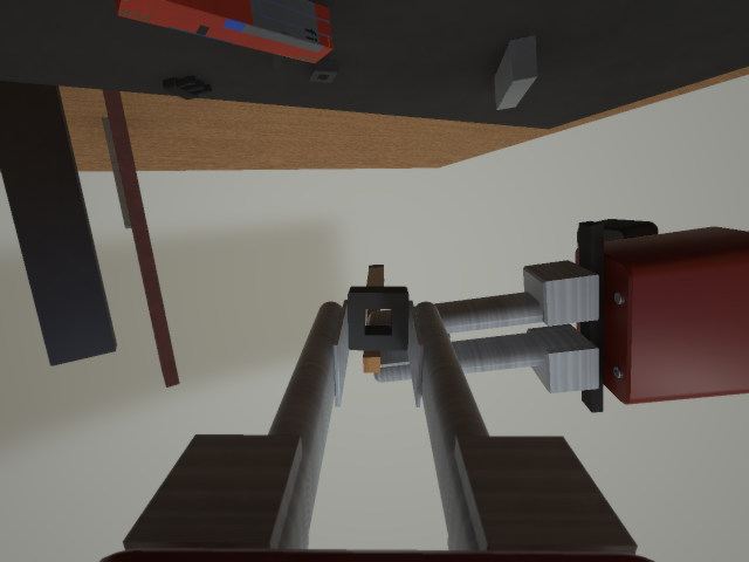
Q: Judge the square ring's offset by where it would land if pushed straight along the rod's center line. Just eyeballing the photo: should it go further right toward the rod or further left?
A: It should go further left.
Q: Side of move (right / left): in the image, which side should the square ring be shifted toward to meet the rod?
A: Left
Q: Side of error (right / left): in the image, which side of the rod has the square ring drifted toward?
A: Right
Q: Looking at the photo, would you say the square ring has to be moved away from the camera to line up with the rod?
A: Yes
